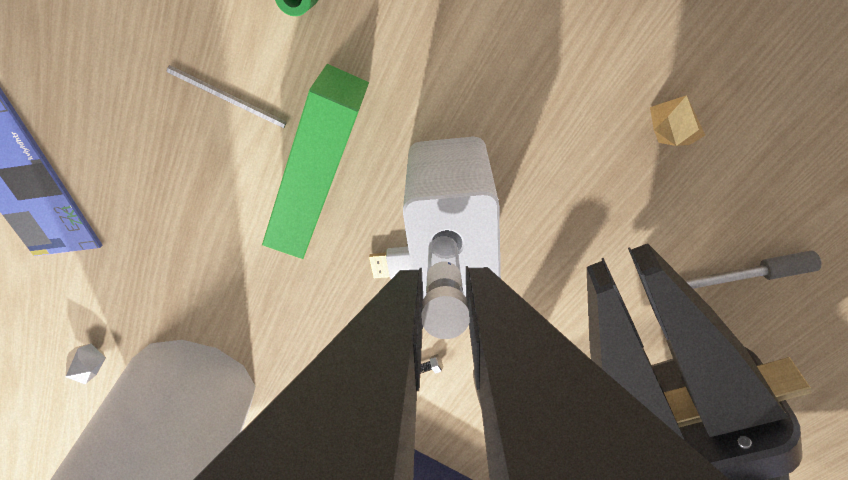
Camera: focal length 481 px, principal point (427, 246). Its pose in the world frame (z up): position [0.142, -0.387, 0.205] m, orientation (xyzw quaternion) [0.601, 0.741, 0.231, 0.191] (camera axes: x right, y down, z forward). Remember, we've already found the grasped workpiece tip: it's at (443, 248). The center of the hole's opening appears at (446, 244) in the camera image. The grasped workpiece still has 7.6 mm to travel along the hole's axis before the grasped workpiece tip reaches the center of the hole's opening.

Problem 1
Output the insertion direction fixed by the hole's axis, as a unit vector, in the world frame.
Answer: [0.00, 0.00, -1.00]
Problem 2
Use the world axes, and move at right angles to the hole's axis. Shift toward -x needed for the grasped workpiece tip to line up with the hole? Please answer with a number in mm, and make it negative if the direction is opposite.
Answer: -2.8
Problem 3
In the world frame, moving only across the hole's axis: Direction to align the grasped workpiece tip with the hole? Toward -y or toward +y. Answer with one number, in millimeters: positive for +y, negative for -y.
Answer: +2.3
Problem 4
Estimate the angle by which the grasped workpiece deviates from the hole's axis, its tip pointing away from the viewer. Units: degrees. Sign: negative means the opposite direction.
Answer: +14
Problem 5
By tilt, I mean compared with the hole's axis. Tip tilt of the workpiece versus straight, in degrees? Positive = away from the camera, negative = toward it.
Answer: +14°
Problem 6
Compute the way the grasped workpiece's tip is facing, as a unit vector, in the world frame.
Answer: [0.23, 0.06, -0.97]
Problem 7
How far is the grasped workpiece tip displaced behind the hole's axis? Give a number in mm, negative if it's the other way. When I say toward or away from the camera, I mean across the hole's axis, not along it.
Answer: -3.3
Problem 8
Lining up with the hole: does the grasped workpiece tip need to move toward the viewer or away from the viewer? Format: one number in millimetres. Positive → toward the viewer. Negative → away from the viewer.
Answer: -3.3
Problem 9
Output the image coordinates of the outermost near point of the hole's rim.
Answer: (446, 231)
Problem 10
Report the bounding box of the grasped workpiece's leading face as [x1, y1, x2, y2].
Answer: [429, 236, 456, 261]
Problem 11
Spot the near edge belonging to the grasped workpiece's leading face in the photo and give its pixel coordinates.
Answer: (442, 236)
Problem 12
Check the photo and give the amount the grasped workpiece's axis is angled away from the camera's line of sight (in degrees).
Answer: 21°
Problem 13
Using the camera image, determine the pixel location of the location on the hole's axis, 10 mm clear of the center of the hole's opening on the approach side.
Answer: (447, 259)
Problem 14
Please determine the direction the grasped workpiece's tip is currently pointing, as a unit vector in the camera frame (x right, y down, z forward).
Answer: [0.02, -0.36, 0.93]
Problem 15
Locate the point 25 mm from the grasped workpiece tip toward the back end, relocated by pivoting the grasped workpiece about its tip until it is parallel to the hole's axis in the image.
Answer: (444, 293)
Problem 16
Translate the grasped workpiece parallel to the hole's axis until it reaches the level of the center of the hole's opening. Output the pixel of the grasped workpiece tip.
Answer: (442, 237)
